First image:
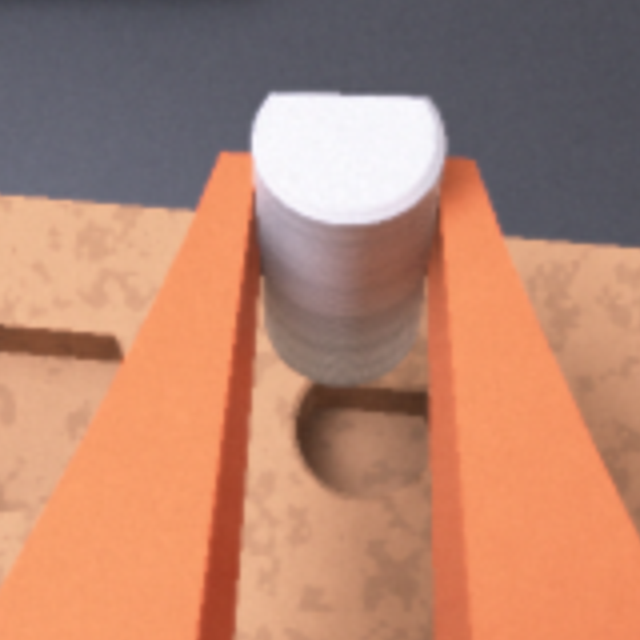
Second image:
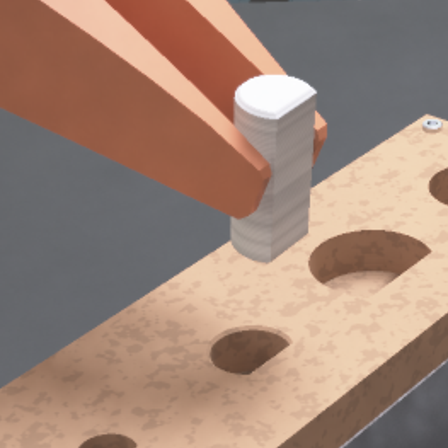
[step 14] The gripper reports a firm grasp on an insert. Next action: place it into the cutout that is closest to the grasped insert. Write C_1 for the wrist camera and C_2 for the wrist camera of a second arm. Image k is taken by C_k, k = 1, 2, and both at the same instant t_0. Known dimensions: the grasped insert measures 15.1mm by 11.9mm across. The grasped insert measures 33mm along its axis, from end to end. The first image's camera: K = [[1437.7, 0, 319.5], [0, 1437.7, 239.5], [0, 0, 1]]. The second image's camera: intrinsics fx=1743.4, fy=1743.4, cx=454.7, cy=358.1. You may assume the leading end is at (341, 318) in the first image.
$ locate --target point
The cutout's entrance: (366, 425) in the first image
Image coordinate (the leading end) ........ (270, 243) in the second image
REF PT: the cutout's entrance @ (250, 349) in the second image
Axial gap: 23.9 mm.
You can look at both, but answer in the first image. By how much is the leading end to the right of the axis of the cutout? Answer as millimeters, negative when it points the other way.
-3

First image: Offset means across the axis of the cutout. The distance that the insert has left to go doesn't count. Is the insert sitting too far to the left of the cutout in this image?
Yes

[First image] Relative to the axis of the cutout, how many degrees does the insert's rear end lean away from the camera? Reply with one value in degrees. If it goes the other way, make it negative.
6.1

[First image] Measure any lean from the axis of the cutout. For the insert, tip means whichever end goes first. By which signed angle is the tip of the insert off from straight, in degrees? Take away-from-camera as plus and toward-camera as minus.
-6.1°

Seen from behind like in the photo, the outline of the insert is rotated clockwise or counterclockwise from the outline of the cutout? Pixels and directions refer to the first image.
counterclockwise

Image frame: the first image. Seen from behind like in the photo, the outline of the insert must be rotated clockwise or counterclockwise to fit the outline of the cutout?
clockwise

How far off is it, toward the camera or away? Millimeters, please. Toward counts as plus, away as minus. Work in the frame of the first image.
-4 mm

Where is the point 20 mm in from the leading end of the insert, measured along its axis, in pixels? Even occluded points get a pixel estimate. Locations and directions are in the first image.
(345, 215)

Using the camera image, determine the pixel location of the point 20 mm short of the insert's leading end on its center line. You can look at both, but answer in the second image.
(274, 153)

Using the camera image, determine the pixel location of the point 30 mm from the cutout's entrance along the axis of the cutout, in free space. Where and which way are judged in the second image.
(242, 217)

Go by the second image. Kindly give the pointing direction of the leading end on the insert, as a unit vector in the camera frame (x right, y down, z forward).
[-0.10, 0.78, 0.61]

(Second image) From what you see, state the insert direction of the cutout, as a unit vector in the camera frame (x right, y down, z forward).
[-0.01, 0.82, 0.57]

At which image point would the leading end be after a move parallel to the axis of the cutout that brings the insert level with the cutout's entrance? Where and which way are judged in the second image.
(276, 347)

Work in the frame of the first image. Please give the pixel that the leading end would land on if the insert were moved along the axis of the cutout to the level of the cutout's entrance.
(339, 390)

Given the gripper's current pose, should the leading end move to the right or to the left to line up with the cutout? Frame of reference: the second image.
Left

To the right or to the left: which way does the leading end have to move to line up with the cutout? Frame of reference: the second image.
Left
